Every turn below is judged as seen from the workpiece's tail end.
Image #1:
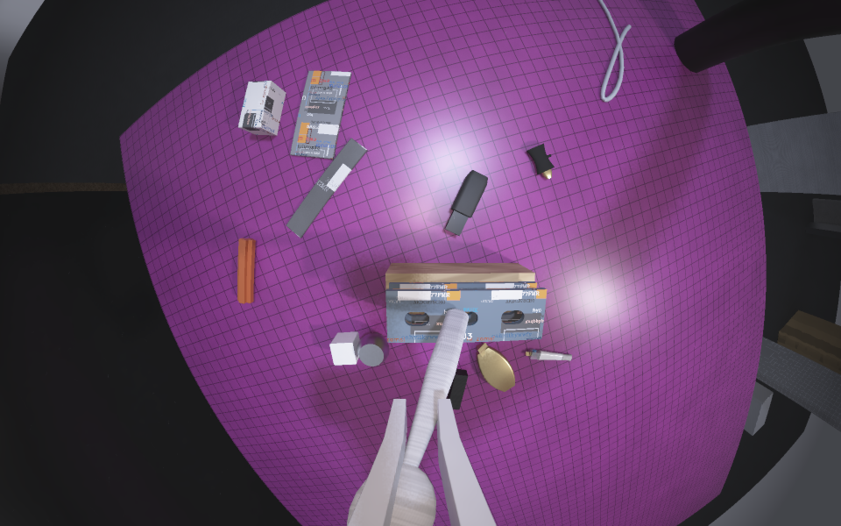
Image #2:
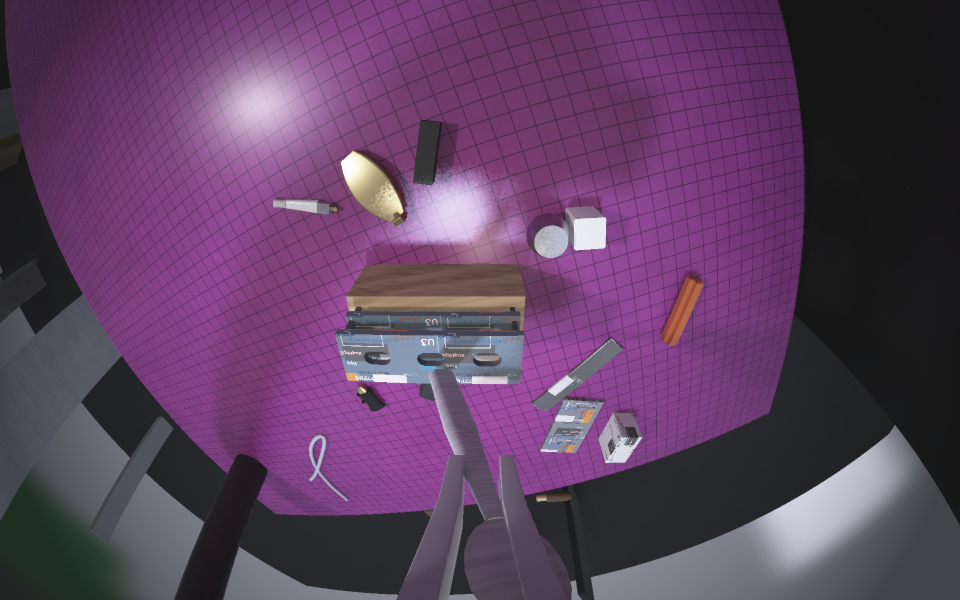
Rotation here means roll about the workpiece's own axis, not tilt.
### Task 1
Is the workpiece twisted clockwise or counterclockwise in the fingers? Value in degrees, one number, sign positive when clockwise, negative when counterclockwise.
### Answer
8

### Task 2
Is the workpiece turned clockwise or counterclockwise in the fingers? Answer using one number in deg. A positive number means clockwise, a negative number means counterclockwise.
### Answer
8
